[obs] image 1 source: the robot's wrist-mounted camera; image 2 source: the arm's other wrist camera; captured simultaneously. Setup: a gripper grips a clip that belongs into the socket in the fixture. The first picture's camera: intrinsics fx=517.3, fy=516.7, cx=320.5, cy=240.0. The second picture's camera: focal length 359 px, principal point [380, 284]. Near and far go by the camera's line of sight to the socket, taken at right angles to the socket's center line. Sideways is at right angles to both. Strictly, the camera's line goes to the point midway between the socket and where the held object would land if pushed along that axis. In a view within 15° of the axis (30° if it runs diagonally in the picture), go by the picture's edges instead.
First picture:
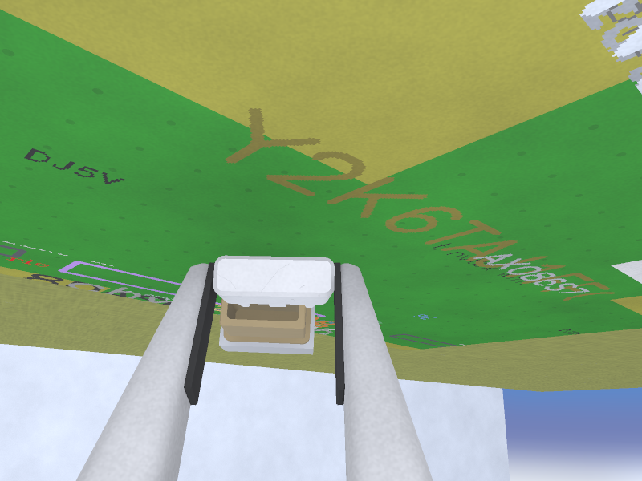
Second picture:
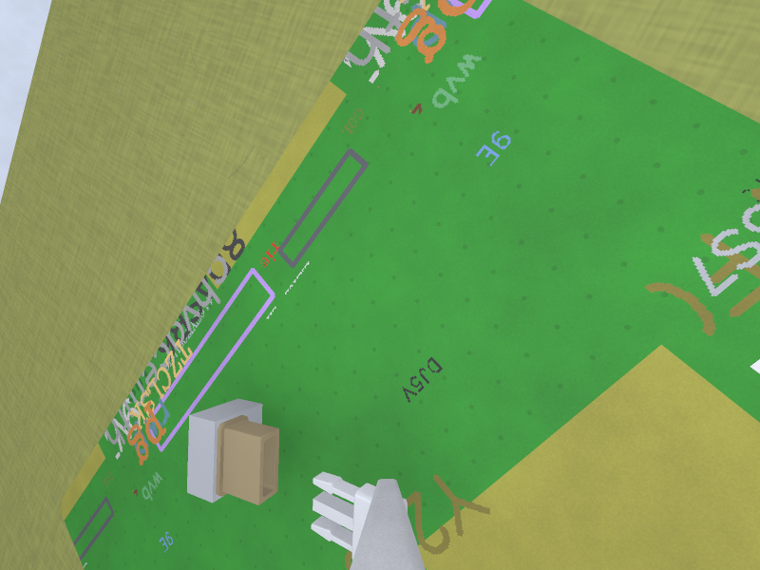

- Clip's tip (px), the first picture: [277, 296]
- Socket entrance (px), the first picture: [263, 309]
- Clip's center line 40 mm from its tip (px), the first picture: [274, 277]
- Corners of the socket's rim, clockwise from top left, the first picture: [228, 296], [299, 299], [298, 321], [226, 318]
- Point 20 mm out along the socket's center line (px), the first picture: [258, 296]
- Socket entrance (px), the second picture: [269, 465]
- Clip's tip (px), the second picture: [317, 499]
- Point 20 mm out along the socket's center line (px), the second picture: [302, 476]
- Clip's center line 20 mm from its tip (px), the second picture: [353, 518]
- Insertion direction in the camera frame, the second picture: [-0.90, -0.02, 0.44]
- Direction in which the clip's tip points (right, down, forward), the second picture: [-0.84, -0.05, 0.54]
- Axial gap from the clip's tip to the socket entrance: 29.8 mm
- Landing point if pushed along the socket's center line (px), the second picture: [266, 482]
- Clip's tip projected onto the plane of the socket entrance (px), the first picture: [281, 315]

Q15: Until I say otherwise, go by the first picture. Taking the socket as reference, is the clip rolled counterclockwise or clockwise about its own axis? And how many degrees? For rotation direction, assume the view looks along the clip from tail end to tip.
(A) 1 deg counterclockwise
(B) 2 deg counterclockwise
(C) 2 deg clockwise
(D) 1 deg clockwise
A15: B

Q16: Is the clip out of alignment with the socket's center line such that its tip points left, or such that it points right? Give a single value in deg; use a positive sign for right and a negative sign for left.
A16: -2

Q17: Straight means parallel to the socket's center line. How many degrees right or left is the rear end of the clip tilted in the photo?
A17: 2° right.

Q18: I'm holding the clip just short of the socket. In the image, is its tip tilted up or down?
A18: Up

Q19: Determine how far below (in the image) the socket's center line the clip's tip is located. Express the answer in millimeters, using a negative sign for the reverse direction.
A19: 2.2

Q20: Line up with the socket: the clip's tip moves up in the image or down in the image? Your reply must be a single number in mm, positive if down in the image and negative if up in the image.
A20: -2.2

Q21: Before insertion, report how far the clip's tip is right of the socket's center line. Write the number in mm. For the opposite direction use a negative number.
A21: 7.1

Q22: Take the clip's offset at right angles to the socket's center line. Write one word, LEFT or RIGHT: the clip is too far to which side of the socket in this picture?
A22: RIGHT
